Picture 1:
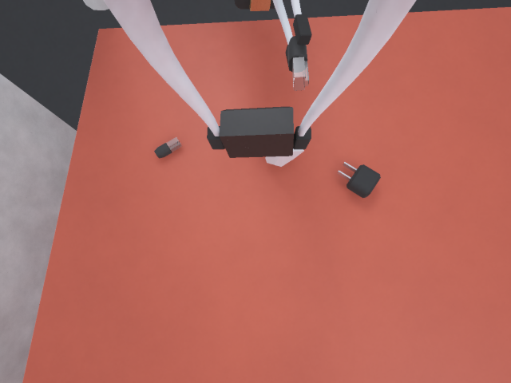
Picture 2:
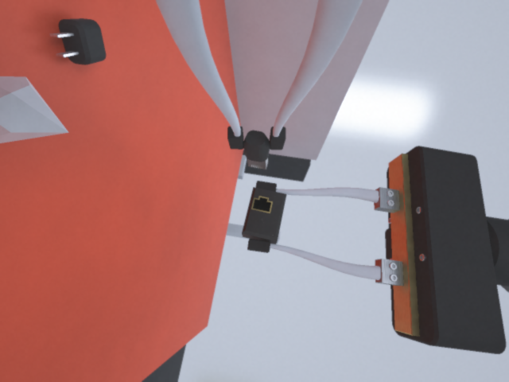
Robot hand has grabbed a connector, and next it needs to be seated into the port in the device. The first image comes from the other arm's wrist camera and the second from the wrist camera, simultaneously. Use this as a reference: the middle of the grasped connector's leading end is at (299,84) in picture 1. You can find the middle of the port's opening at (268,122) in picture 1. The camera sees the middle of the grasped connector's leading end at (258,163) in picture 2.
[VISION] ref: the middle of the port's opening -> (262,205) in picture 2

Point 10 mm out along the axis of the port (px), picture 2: (262,201)
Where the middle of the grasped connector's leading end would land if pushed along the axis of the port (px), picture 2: (258,180)
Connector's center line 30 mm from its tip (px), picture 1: (296,45)
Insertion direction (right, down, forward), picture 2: [0.01, 0.34, 0.94]
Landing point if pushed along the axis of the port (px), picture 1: (301,127)

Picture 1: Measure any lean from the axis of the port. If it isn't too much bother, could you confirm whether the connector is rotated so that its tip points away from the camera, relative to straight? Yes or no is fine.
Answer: No
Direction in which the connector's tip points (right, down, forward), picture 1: [0.01, 0.94, -0.33]
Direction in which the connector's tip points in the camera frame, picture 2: [0.06, 0.32, 0.95]

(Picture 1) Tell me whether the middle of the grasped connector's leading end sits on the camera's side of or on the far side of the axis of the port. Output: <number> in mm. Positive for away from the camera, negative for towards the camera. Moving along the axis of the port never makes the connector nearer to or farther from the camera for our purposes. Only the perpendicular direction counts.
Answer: 7

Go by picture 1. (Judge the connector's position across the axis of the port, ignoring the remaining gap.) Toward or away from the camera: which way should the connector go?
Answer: Toward the camera

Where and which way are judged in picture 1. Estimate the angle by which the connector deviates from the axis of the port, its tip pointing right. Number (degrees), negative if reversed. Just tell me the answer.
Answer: 1.8

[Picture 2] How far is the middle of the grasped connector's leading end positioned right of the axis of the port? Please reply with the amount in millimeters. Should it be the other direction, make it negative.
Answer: -4

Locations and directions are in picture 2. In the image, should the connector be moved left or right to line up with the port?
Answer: Right
